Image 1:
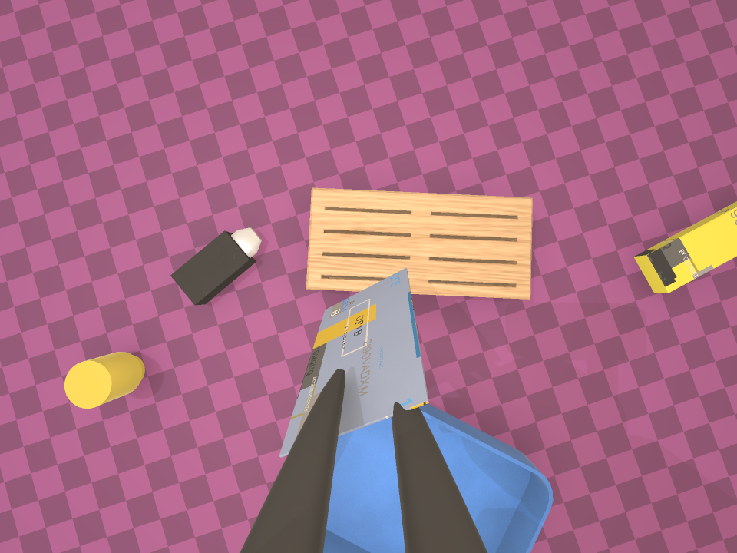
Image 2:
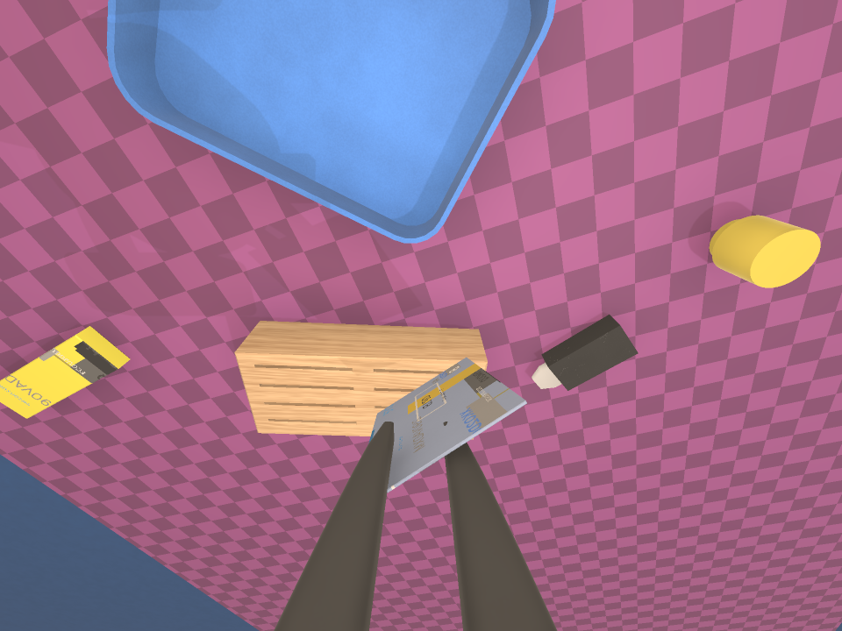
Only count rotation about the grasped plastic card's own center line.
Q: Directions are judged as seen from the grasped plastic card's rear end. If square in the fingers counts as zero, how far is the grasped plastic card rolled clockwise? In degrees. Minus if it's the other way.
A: -32
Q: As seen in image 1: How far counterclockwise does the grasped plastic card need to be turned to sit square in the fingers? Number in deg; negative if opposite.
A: -32
